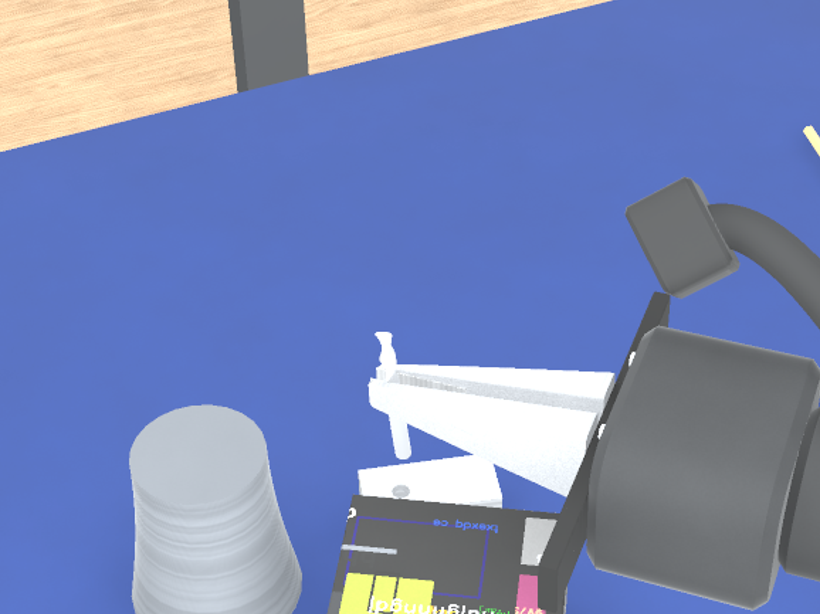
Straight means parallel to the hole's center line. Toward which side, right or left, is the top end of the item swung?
left
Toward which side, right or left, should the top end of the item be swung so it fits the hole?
right
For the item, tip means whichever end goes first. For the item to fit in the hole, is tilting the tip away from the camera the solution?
No
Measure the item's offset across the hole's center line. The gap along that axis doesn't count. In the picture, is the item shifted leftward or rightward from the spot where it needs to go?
It's shifted rightward.
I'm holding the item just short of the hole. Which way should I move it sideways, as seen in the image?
Left.
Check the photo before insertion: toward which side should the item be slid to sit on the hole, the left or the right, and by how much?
The left, 1 mm
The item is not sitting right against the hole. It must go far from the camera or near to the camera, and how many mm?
Far from the camera, by 2 mm.
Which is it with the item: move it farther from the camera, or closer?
Move it farther from the camera, 2 mm.
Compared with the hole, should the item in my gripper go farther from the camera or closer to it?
It should go farther from the camera.
